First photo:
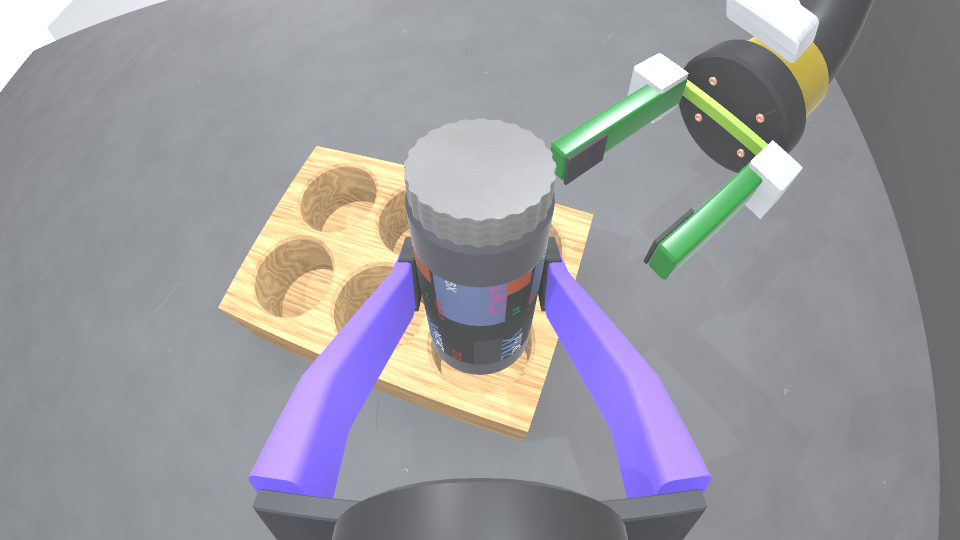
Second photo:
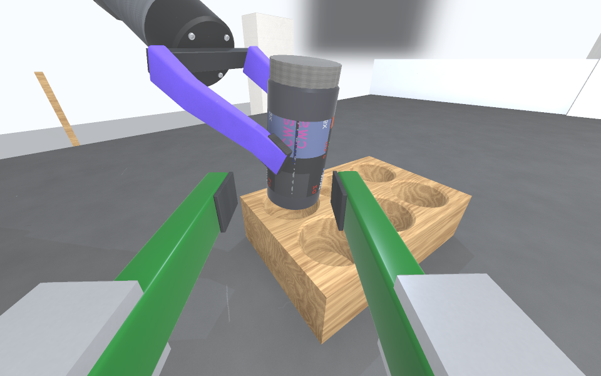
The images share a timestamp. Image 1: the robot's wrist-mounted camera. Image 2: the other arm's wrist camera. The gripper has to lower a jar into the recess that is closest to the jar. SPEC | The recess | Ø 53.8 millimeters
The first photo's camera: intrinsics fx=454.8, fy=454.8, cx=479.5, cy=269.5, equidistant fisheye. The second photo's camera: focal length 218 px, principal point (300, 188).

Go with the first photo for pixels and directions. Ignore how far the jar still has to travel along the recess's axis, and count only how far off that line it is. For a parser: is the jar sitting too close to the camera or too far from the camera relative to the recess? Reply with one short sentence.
It is too far from the camera.
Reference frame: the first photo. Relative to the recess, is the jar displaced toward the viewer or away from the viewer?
Away from the viewer
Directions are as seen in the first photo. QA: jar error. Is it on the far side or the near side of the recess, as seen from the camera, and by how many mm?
Far side, 2.8 mm
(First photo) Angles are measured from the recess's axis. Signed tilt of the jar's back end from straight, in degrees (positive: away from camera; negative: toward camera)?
+8°
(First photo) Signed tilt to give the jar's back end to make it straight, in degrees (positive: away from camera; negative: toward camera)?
-8°
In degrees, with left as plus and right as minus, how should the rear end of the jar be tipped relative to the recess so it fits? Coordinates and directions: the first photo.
+4°
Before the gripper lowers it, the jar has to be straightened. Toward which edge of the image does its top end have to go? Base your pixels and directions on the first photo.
Left
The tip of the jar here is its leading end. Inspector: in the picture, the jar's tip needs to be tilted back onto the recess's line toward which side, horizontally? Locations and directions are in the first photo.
Right
